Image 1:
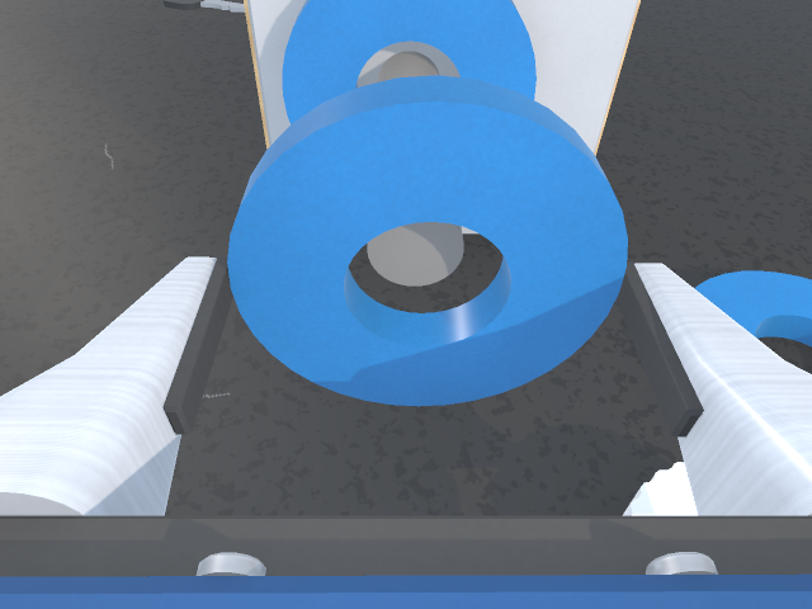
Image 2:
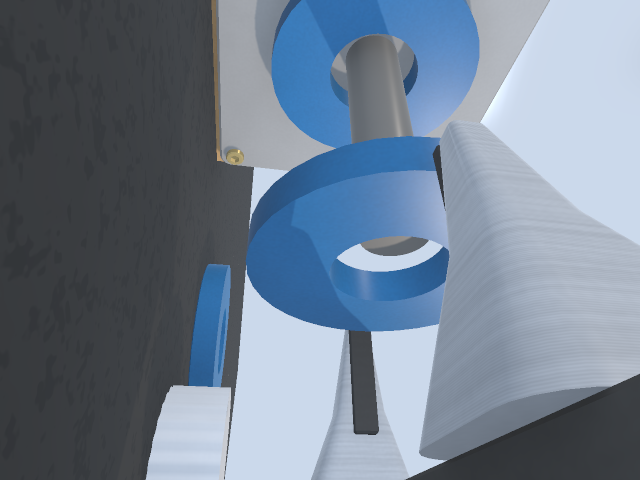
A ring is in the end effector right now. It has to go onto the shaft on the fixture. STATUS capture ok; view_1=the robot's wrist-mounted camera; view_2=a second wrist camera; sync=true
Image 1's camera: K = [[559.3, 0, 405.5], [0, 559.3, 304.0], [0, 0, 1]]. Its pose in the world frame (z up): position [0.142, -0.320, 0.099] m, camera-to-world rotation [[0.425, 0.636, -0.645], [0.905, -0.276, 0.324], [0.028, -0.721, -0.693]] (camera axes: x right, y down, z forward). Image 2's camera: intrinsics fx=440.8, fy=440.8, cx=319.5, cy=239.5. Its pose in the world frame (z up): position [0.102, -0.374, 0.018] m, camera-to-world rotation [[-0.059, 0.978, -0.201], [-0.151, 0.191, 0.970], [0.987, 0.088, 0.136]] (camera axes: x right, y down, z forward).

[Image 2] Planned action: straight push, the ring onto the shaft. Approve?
Yes. It's lined up and straight, so push it straight on.
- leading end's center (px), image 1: [425, 257]
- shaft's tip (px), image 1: [415, 250]
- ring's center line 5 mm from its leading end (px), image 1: [426, 278]
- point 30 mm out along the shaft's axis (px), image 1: [422, 411]
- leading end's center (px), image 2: [387, 240]
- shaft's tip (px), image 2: [395, 236]
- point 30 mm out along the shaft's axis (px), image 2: [414, 382]
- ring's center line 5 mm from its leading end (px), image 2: [389, 261]
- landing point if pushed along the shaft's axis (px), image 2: [387, 239]
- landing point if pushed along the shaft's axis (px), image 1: [425, 256]
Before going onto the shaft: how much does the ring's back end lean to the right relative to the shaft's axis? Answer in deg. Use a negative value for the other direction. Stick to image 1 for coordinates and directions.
0
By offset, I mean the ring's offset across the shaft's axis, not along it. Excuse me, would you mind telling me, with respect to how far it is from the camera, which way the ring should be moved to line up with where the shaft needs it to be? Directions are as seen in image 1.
Nearer the camera
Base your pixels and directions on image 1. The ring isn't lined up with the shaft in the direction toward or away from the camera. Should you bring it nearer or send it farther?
Nearer
